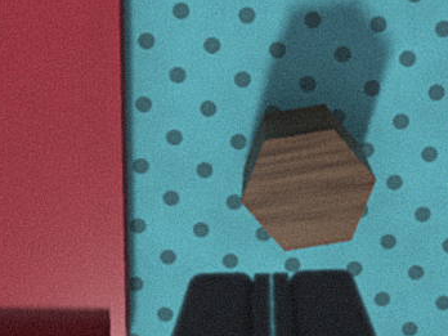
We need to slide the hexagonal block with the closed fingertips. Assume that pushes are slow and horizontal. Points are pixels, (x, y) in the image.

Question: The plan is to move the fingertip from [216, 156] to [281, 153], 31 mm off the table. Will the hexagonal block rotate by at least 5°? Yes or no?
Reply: Yes
